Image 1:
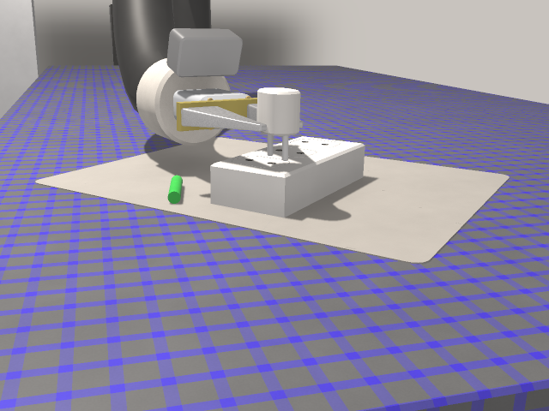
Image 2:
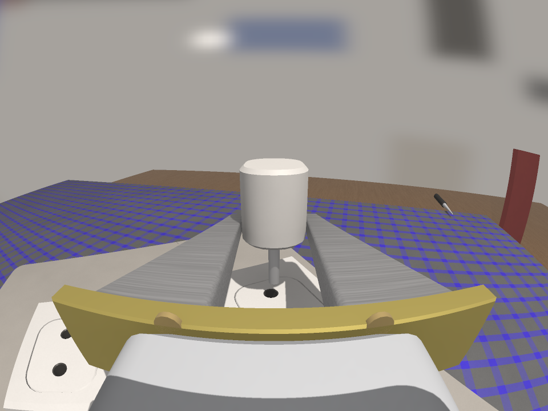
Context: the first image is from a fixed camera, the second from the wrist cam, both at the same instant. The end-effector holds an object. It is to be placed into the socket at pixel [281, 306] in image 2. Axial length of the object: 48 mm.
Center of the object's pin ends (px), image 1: (277, 157)
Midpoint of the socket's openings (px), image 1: (260, 161)
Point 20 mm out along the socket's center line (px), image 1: (260, 134)
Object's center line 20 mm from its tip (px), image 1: (278, 129)
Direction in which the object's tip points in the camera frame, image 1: [-0.02, 0.96, 0.28]
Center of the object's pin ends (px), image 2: (274, 270)
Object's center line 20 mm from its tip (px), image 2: (274, 229)
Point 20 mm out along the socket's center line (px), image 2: (282, 264)
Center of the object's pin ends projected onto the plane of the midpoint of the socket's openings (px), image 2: (274, 280)
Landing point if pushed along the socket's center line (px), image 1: (277, 165)
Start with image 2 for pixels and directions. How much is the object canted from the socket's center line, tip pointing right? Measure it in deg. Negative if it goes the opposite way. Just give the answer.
0.0
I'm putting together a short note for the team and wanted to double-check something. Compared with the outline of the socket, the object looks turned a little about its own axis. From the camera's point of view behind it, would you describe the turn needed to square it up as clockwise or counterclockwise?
Counterclockwise
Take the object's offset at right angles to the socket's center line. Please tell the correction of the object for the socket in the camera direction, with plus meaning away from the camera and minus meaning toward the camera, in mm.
-17.8 mm
